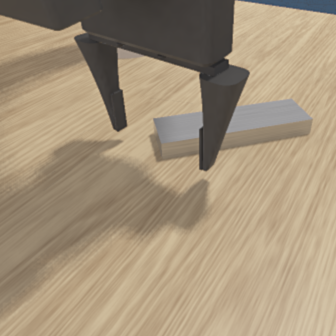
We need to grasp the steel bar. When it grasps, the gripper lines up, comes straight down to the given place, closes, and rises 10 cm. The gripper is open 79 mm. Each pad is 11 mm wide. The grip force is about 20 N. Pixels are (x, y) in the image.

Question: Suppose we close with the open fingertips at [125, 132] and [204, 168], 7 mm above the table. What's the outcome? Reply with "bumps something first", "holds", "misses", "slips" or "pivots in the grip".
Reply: slips
